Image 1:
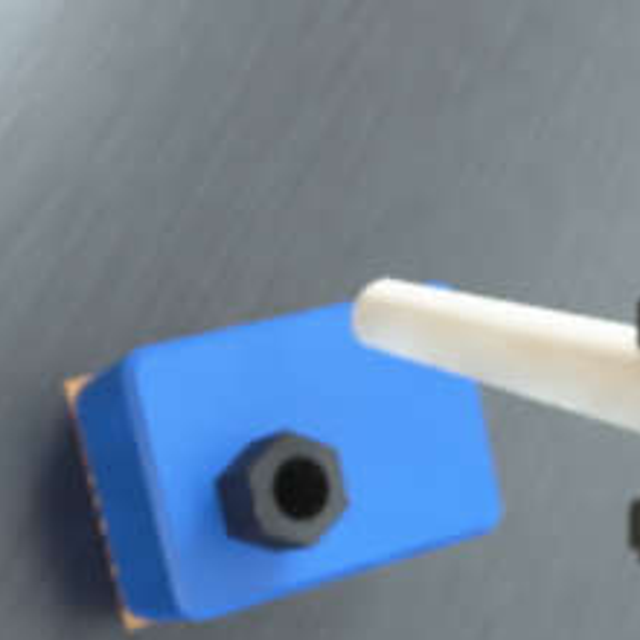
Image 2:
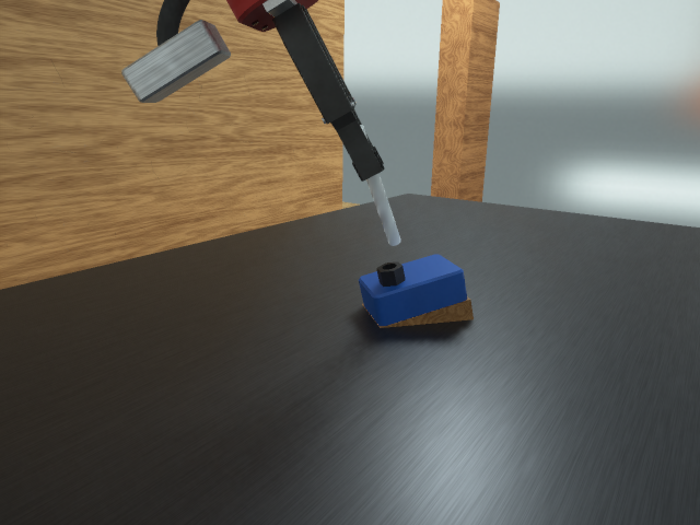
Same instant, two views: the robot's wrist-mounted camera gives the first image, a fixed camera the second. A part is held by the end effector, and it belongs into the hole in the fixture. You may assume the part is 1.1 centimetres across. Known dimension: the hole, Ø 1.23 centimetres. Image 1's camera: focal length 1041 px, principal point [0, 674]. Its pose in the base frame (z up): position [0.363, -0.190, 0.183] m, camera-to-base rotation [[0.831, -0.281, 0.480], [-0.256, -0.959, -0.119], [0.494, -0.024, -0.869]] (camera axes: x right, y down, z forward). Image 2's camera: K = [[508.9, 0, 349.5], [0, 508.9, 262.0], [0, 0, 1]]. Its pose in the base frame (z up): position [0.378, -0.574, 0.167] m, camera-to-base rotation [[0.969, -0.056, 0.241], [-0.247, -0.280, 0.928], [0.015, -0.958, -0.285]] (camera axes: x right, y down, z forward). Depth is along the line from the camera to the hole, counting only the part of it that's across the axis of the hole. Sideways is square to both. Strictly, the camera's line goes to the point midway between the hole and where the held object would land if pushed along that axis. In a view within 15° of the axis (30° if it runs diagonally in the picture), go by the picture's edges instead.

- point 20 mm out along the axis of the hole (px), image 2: [384, 243]
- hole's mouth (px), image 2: [389, 266]
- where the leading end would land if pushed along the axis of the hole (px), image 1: [343, 331]
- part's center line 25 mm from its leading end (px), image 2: [387, 220]
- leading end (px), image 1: [381, 314]
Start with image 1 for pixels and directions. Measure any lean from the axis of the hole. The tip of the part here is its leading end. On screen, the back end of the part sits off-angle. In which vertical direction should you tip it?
Up
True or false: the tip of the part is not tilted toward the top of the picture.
False
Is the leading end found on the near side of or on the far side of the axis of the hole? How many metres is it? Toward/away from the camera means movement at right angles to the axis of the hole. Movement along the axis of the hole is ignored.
0.0179 m to the far side
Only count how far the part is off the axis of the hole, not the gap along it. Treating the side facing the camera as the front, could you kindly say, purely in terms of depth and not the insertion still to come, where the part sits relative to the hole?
Behind it
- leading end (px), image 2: [394, 241]
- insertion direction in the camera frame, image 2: [0.21, 0.92, 0.33]
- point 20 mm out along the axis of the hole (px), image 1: [369, 473]
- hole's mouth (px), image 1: [301, 488]
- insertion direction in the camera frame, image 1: [-0.29, -0.04, 0.96]
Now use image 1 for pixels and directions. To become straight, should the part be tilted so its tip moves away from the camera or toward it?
It should be tilted so its tip moves toward the camera.
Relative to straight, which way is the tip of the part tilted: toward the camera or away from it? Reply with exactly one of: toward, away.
away
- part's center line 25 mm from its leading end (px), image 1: [459, 334]
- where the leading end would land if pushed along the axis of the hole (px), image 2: [397, 253]
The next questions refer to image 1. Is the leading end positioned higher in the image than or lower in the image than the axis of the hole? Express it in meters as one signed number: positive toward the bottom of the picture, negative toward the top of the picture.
-0.0247
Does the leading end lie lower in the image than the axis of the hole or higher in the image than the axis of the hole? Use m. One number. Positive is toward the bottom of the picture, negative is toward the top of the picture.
-0.0247
